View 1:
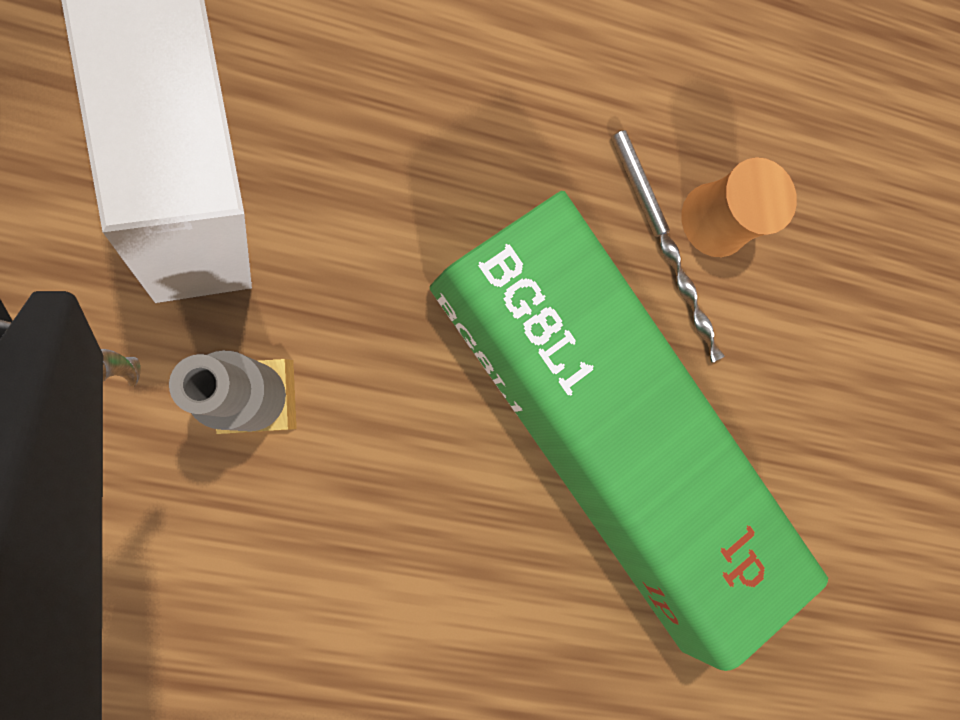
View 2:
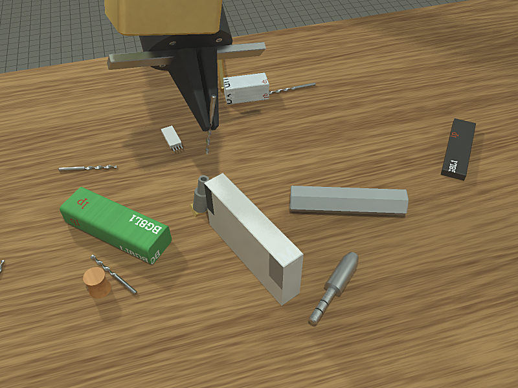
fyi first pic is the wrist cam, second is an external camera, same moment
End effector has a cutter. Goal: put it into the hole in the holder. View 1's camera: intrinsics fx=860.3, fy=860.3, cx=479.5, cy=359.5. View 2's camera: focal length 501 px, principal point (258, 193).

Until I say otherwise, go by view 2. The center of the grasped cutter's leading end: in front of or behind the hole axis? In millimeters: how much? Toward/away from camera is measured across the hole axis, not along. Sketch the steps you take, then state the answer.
View 2: leading end at (206, 153), hole at (203, 178)
View 1: leading end at (133, 372), hole at (199, 384)
Let g be the gap along the axis, d the offset away from view 2's camera, and s the offset to the right in view 2
s ≈ -0.3 mm
In view 2 it looks 19.4 mm out along the axis: 0.74 g + 0.67 d = 19.4
In view 1 it looks 0.4 mm across the axis (down is positive): 0.97 d - 0.22 s = 0.4
Solving: g = 25.9 mm, d = 0.3 mm
Answer: 0.3 mm behind
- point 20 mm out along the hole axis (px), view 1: (150, 372)
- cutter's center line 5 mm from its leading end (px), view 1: (116, 368)
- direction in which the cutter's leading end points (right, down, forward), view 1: [-0.04, 0.10, 0.99]
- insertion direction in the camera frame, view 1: [-0.04, 0.10, 0.99]
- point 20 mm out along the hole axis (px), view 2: (206, 159)
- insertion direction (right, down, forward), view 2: [-0.16, 0.72, 0.68]
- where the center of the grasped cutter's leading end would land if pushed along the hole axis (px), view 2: (203, 178)
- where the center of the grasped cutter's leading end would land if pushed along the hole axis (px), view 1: (200, 387)
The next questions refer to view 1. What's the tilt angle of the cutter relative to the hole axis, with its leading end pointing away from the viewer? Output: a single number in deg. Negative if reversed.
0
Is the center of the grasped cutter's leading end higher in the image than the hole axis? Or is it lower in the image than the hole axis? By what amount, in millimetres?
0.4 mm lower
